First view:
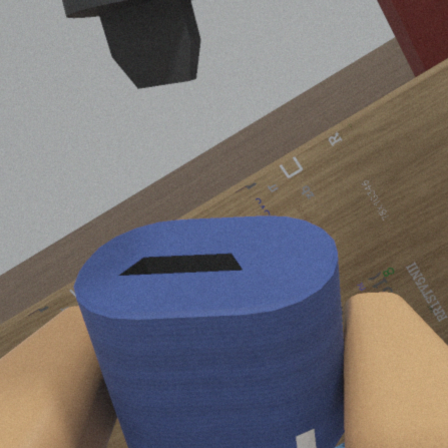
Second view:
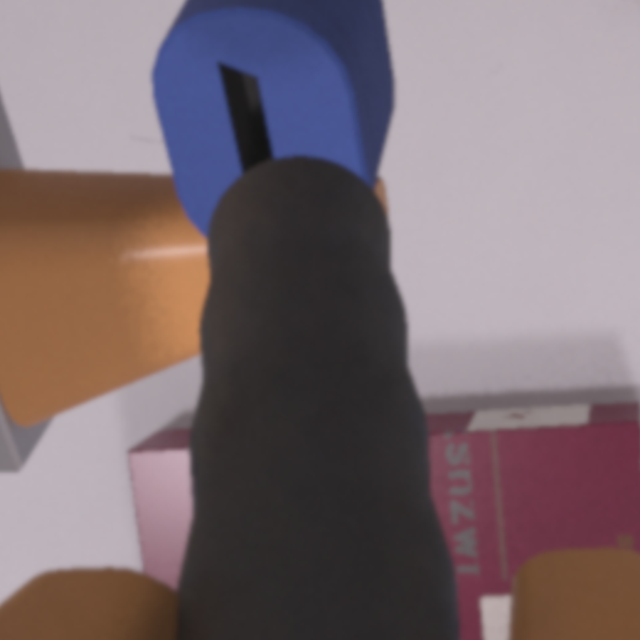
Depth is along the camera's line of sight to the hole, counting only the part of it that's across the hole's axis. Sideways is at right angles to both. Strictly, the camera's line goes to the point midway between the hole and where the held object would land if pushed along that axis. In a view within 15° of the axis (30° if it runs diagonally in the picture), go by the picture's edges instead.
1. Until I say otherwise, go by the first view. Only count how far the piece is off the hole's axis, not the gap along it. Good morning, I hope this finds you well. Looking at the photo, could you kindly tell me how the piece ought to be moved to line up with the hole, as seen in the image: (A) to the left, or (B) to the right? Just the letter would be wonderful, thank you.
A
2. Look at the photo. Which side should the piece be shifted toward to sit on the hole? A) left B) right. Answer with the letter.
A
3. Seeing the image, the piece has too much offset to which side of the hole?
The right
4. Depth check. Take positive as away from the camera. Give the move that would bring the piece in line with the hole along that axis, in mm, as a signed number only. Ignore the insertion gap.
-7
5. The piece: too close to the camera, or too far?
Too far
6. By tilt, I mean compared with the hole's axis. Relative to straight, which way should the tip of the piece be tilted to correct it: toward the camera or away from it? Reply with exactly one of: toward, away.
away
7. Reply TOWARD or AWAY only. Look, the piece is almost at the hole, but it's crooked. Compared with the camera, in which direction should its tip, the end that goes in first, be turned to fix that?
AWAY
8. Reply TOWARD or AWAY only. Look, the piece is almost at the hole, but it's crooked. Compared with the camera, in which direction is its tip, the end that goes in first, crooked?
TOWARD
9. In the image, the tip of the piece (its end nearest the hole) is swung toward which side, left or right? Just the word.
right
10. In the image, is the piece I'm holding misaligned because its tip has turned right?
Yes
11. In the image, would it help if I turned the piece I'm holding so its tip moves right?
No
